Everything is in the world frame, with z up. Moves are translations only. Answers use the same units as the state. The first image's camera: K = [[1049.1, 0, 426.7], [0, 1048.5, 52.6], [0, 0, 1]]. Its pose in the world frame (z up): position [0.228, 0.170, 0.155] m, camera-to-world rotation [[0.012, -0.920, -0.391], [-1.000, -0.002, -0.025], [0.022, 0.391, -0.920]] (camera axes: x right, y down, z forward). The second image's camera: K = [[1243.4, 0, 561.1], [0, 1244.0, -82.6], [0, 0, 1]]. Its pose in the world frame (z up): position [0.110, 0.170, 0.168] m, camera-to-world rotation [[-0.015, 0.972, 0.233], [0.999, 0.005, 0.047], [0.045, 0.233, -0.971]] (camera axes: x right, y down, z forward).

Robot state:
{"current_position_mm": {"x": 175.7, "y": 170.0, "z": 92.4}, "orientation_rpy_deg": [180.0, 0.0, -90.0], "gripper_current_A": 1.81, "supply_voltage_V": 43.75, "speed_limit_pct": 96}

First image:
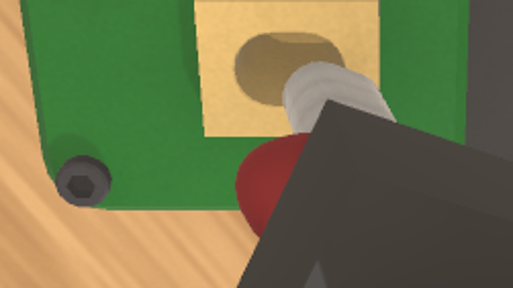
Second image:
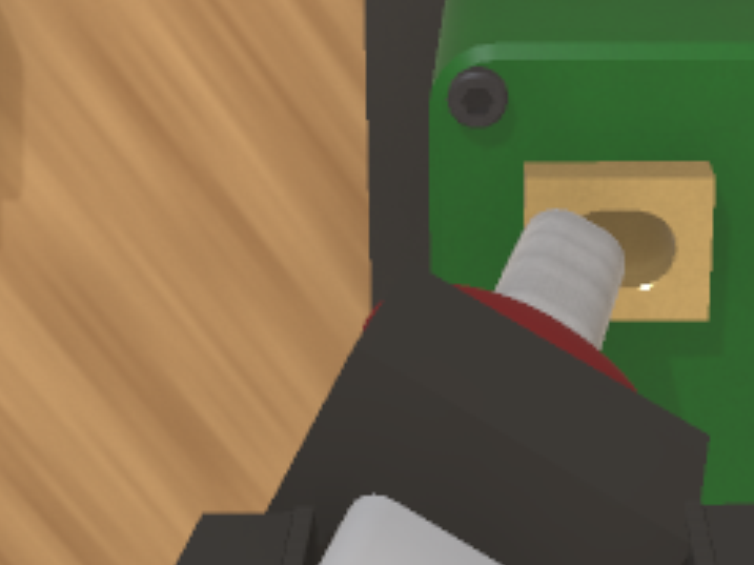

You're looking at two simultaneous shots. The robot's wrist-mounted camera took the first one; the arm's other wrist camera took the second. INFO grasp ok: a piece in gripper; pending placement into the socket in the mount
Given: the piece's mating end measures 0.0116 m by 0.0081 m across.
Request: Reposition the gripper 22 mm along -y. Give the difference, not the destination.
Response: {"x": 0.0, "y": -22.0, "z": 0.0}
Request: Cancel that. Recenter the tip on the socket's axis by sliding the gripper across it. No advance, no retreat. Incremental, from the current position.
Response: {"x": 1.9, "y": 5.0, "z": 0.0}
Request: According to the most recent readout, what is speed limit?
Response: 96%
